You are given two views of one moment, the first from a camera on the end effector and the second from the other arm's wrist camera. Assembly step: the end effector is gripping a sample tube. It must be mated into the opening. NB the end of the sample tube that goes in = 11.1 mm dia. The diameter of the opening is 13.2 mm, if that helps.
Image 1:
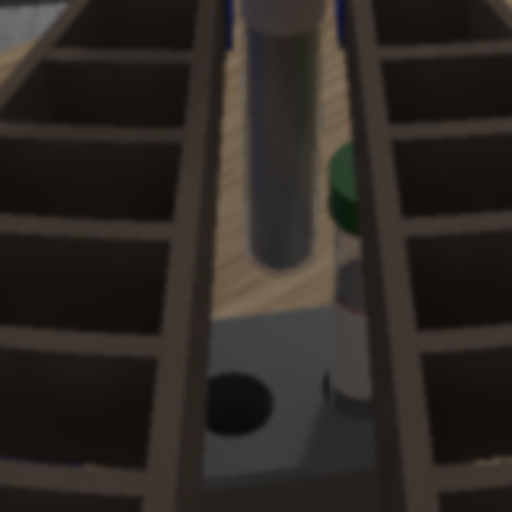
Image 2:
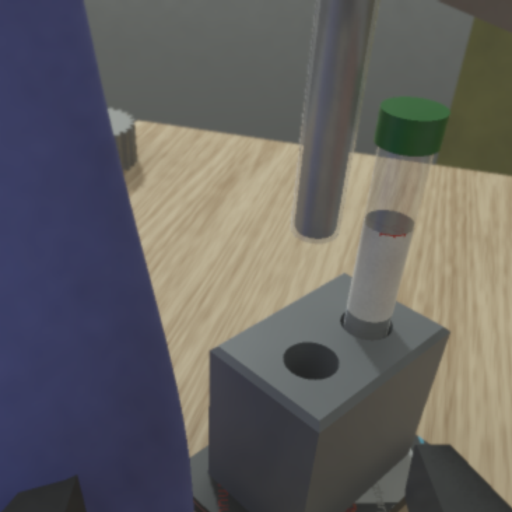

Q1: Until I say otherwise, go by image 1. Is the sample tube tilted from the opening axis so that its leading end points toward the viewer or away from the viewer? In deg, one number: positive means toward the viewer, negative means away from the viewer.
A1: 0
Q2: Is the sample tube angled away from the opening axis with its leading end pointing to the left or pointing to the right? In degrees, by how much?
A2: 1 deg left
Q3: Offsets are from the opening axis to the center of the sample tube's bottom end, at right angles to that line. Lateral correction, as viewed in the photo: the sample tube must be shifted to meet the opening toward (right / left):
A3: Left
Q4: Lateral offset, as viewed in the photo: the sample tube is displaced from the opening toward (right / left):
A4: Right
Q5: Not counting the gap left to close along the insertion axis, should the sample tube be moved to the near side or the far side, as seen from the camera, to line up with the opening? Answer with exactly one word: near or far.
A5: near
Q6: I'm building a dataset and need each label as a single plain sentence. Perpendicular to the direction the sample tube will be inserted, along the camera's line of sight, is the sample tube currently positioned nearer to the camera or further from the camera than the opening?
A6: It is positioned further from the camera.
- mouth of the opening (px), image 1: [232, 404]
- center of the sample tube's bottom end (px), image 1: [281, 252]
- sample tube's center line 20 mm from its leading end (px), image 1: [281, 164]
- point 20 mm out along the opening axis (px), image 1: [227, 338]
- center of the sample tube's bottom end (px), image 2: [314, 232]
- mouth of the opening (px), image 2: [311, 360]
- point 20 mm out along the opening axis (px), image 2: [322, 291]
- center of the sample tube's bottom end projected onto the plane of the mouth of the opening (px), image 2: [302, 320]
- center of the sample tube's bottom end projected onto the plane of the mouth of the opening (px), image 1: [282, 342]
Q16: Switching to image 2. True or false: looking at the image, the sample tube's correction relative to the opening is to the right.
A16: True
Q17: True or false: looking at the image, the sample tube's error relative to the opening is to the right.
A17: False
